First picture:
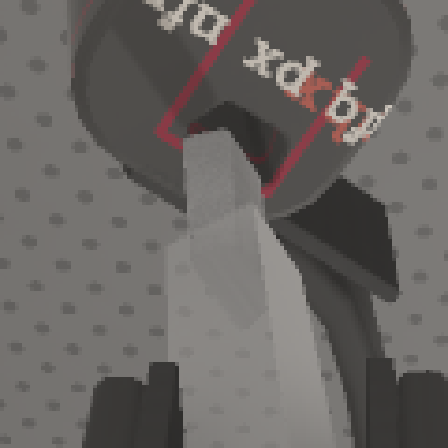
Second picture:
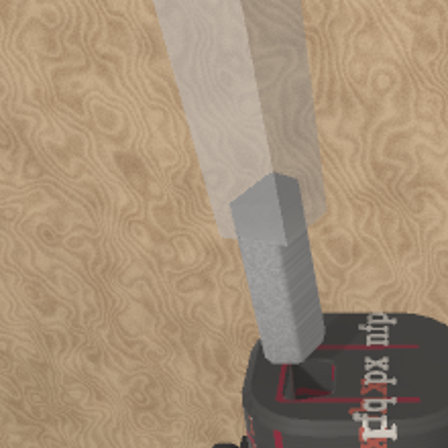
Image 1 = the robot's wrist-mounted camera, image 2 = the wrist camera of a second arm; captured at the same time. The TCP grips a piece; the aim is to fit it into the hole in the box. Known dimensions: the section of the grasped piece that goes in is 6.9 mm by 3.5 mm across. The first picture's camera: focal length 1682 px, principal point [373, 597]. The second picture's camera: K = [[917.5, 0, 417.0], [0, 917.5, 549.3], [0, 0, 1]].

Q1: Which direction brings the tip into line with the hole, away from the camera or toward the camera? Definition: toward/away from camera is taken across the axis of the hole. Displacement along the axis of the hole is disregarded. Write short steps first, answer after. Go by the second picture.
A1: The second picture: tip at [299, 348], hole at [310, 376]
The first picture: tip at [224, 159], hole at [241, 142]
Let g be the gap along the axis, d the offset away from the second picture's camera, and s the offset to the right in the second picture
s ≈ -0.8 mm
In the second picture it looks 2.7 mm out along the axis: 0.85 g + 0.52 d = 2.7
In the first picture it looks 1.0 mm out along the axis: 0.47 g - 0.55 d - 0.69 s = 1.0
Solving: g = 2.4 mm, d = 1.2 mm
Answer: Toward

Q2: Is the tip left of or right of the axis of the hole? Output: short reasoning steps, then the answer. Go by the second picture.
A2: Tip at [299, 348], hole at [310, 376]
Gap along the axis ≈ 2.4 mm
Pushed straight in, it lands at [301, 370]
Its miss has a component of 8.7 px left
Scale that way ≈ 10.35 px/mm
Offset = 8.7 / 10.35 = 0.8 mm
Answer: Left

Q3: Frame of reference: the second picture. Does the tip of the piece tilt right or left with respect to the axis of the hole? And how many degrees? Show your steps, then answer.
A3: Tip at [299, 348]
20 mm back along its center line: [255, 133]
If it were straight, that would be at [279, 130]
The difference has a component of 23.6 px left
At about 12.45 px/mm, that's 23.6 / 12.45 = 1.9 mm
Its rear end leans asin(1.9 / 20) = 5° that way, so its tip points right
Answer: Right, 5 degrees

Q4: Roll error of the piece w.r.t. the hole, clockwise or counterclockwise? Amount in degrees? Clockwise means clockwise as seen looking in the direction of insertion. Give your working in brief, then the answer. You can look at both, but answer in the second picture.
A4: Across its tip, its midline runs from [285, 346] to [313, 351]
Matched to the hole, that would run from [283, 350] to [315, 347]
So it's rolled about 26° clockwise
Answer: Clockwise, 26 degrees
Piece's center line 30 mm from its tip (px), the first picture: [253, 430]
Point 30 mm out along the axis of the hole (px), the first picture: [291, 370]
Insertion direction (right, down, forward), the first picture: [-0.16, -0.67, 0.73]
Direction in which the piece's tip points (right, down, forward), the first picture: [-0.12, -0.73, 0.67]
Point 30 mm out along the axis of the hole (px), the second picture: [281, 28]
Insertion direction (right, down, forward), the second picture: [-0.01, 0.74, 0.68]
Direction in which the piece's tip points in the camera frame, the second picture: [0.09, 0.72, 0.69]
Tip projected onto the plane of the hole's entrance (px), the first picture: [220, 144]
